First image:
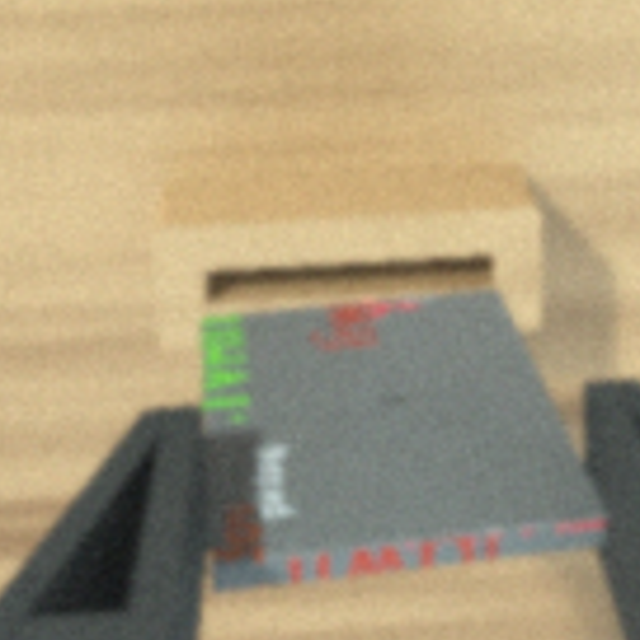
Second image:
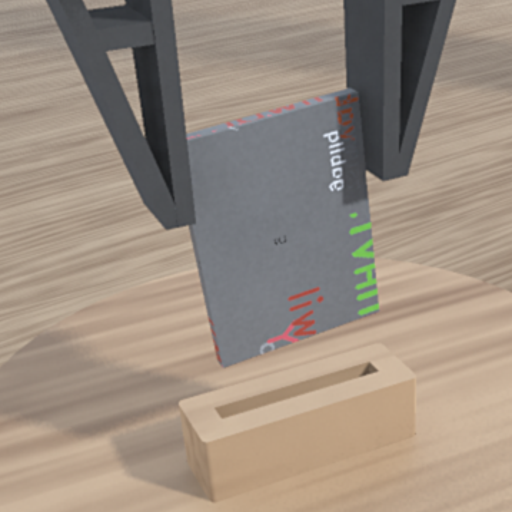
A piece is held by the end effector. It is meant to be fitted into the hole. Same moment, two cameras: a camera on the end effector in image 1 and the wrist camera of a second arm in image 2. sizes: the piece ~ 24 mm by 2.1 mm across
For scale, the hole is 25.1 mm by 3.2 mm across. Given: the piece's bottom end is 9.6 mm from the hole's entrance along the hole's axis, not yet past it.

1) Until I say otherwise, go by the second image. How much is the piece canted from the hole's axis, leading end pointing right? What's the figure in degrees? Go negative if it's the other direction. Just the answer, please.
4
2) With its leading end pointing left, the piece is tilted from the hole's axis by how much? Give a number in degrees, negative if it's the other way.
-4
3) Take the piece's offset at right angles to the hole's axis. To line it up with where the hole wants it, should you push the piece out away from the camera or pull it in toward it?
Push out
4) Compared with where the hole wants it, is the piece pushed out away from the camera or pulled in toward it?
Pulled in
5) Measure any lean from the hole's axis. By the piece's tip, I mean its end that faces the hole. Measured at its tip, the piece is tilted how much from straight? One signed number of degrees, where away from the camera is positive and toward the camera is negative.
+2°
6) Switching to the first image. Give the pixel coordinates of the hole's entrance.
[349, 279]
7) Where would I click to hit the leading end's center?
[351, 313]
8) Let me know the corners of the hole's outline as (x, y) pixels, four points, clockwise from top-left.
[203, 270], [493, 254], [493, 287], [205, 303]
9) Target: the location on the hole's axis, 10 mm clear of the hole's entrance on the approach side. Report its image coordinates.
[353, 334]
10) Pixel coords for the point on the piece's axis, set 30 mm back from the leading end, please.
[408, 536]
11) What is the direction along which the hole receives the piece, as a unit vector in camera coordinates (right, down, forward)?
[-0.07, -0.25, 0.97]
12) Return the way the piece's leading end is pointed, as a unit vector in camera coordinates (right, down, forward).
[-0.15, -0.23, 0.96]
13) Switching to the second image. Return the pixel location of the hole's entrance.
[298, 389]
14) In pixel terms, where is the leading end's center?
[300, 336]
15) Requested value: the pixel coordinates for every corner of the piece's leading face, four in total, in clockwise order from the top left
[217, 362], [372, 306], [379, 312], [223, 369]
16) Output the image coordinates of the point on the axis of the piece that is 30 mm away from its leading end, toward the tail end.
[268, 129]
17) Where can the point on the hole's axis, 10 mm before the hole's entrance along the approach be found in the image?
[294, 329]
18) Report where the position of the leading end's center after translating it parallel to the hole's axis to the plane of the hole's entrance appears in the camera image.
[304, 394]
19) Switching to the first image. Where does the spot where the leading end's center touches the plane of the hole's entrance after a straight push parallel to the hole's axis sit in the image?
[348, 261]
